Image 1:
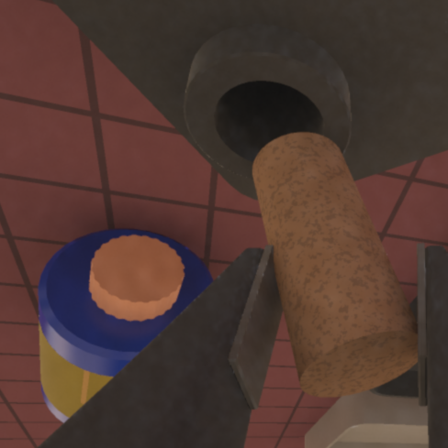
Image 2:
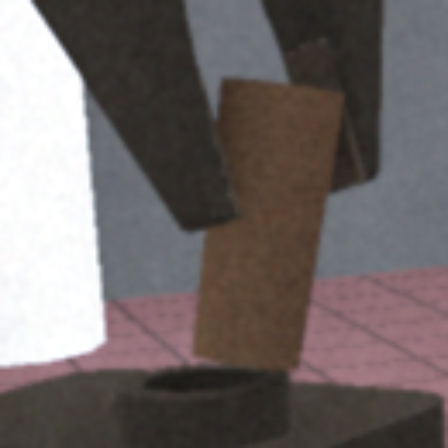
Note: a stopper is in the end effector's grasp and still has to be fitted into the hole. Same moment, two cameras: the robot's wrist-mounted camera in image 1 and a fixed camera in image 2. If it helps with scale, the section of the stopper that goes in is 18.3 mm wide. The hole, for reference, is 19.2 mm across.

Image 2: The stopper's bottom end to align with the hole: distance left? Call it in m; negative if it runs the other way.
0.0072
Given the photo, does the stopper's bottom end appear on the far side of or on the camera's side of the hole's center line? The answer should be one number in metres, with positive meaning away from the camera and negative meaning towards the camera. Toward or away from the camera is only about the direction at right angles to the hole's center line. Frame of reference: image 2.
-0.0045
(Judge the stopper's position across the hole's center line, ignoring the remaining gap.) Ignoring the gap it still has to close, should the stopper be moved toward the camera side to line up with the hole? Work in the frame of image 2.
No
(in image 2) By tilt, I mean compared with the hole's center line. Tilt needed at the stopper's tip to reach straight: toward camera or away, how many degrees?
Away, 6.4°
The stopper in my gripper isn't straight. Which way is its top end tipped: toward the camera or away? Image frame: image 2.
Away from the camera.
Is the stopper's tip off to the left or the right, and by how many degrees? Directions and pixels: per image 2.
The left, 12.0°
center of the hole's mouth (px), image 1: (271, 127)
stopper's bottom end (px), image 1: (299, 168)
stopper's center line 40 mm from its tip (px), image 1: (359, 347)
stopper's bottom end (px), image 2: (245, 362)
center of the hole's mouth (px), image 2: (201, 379)
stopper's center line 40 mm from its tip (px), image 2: (279, 108)
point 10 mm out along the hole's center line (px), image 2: (196, 318)
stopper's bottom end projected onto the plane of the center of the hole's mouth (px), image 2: (246, 381)
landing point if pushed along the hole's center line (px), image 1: (299, 157)
